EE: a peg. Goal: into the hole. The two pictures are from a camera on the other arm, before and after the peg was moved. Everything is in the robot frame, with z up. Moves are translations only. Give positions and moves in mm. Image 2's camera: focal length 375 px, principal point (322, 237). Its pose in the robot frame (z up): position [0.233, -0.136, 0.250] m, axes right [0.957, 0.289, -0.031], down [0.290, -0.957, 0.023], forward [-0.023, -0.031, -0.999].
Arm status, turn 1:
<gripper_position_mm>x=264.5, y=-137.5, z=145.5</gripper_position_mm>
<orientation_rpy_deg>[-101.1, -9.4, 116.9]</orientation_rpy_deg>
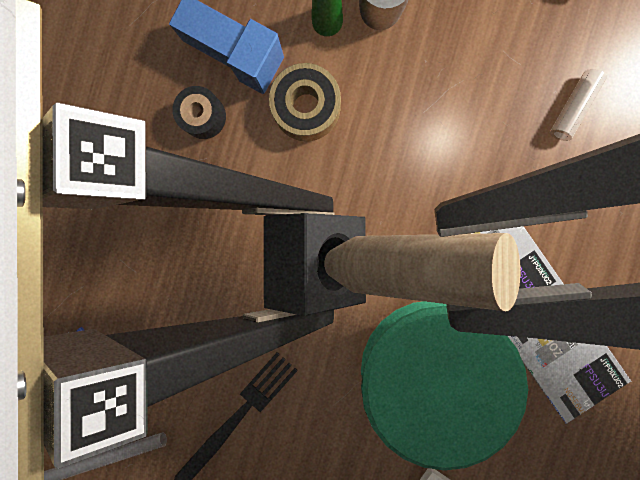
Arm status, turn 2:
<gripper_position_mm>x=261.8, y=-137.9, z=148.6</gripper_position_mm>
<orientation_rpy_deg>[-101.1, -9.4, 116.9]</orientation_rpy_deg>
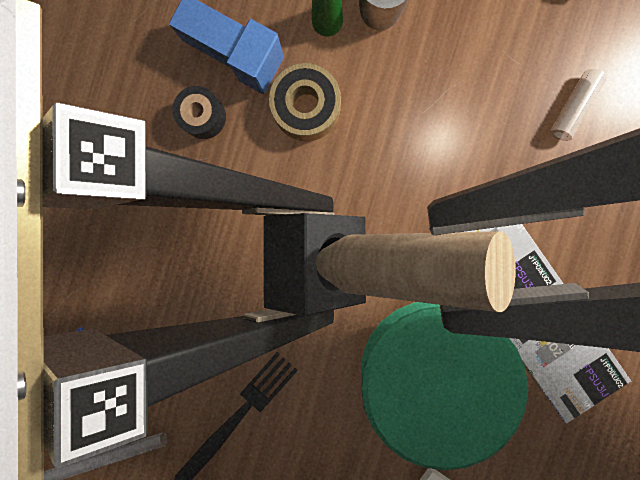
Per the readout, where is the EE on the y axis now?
-137.9
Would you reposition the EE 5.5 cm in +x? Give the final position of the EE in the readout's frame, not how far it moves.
x=316.8, y=-137.9, z=148.6
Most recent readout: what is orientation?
[-101.1, -9.4, 116.9]
